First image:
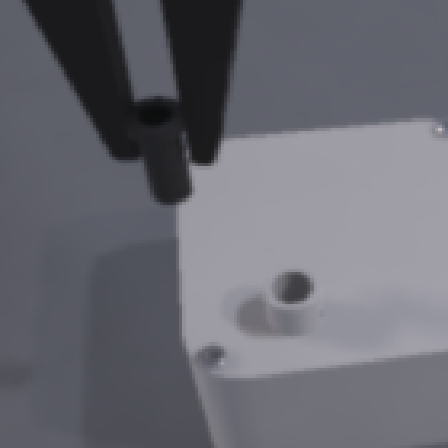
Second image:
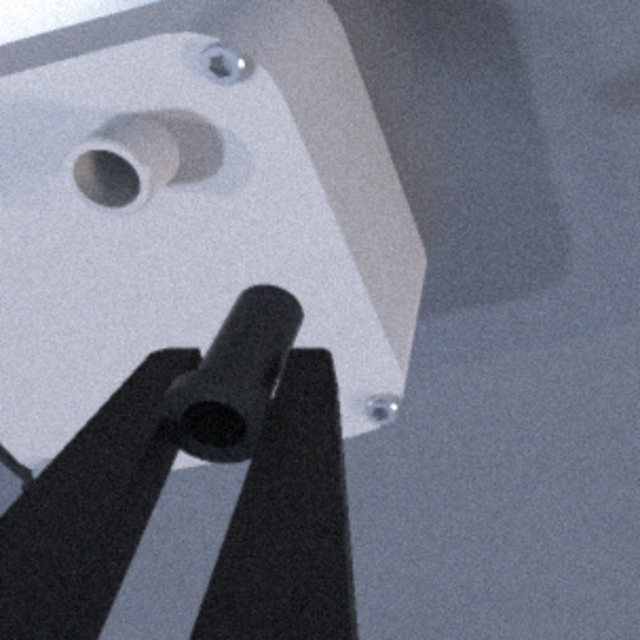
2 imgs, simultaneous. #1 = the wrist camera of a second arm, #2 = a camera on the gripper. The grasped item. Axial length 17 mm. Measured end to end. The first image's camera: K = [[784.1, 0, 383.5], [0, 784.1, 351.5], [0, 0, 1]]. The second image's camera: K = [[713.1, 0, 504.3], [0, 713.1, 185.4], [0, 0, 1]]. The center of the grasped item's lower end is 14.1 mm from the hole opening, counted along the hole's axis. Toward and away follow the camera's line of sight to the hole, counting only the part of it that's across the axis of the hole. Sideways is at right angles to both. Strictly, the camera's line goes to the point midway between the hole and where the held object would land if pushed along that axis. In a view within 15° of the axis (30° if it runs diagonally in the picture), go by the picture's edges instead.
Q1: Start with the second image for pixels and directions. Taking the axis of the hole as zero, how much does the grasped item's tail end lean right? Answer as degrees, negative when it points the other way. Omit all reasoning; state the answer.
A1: 0
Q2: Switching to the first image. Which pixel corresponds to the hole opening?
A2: x=292, y=287
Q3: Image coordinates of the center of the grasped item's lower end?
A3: x=172, y=190
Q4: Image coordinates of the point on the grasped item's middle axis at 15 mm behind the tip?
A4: x=157, y=125
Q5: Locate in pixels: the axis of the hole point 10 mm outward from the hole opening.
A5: x=288, y=252
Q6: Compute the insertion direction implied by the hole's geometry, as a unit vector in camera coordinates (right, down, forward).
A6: [-0.03, 0.60, 0.80]
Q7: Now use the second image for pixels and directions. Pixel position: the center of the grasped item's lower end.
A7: x=269, y=311
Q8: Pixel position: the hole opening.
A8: x=106, y=179
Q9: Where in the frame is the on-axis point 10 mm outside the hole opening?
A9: x=63, y=218
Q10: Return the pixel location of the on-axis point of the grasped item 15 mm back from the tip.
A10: x=222, y=407
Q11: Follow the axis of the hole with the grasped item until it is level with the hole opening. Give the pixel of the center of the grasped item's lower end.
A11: x=300, y=246
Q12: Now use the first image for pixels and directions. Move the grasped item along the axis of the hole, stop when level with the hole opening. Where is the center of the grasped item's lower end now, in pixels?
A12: x=185, y=242
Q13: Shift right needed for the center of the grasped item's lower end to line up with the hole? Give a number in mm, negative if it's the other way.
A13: 19
